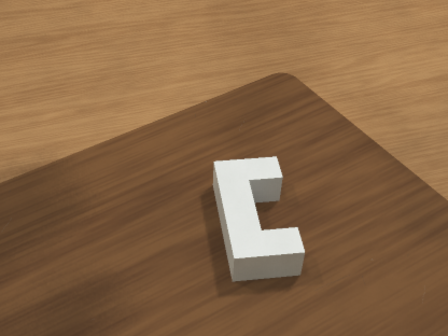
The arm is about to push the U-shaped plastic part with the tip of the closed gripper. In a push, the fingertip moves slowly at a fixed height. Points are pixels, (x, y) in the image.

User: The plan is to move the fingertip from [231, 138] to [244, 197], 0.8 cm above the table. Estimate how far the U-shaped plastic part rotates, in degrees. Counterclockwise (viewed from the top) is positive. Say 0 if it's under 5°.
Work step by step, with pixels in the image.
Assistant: In the image, it goes mostly down.
The center of mass is at [249, 216].
The push's line passes through the center of mass.
Pushing down, through the center of mass, slides it with almost no turn.
Answer: 0
